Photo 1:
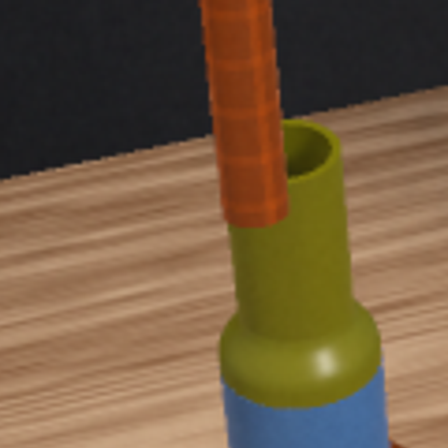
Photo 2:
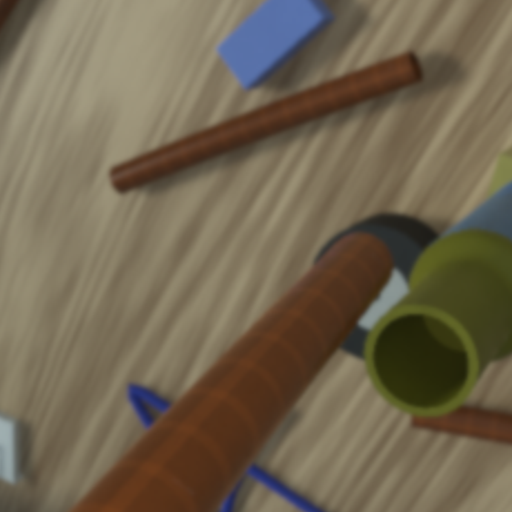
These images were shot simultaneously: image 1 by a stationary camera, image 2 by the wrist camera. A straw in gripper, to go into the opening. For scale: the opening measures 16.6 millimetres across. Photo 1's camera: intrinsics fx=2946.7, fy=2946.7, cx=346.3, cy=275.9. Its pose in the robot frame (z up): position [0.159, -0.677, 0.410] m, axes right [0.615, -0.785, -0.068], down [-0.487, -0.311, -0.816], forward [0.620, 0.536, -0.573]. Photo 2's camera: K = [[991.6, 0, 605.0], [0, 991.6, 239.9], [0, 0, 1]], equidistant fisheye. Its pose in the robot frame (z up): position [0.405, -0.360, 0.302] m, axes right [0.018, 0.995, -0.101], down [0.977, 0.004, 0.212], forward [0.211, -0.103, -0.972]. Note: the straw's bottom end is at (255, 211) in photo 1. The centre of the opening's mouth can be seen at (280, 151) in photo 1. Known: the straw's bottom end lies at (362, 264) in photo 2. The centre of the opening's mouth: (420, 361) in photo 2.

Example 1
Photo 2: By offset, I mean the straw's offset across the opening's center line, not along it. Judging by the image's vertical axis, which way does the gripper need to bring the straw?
Down

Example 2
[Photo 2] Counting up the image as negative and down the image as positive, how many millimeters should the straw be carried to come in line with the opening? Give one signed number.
+16.5 mm

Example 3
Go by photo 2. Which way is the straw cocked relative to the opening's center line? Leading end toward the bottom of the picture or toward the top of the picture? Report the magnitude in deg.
up, 4°

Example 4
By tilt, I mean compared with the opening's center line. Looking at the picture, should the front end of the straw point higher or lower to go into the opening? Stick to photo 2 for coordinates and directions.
lower

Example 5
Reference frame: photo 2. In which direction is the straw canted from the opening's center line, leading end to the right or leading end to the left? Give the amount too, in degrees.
left, 3°

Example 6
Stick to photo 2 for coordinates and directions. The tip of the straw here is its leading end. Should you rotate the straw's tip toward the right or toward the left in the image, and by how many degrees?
Toward the right, 3°

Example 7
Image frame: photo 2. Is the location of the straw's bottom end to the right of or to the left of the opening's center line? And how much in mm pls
left, 8.9 mm

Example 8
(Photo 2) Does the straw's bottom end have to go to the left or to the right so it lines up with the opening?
right

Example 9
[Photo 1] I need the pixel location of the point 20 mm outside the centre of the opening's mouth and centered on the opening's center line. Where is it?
(270, 45)

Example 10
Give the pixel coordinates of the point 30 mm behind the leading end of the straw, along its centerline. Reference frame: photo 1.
(239, 38)

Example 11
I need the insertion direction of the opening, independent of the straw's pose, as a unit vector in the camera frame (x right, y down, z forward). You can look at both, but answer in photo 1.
[0.07, 0.82, 0.57]

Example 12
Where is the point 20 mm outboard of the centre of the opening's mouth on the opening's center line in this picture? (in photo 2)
(383, 405)

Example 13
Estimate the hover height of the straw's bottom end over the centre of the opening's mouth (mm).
0.8 mm

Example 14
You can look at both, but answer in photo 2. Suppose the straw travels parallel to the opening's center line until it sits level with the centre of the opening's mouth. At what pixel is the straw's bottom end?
(363, 263)

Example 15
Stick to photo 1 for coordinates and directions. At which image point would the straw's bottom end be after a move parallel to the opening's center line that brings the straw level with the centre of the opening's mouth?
(256, 215)

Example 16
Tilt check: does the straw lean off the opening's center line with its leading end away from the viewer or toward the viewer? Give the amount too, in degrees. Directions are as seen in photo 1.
toward, 5°

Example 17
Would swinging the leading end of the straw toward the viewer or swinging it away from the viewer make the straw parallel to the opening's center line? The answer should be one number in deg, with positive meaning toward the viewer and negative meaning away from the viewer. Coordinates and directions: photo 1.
-5
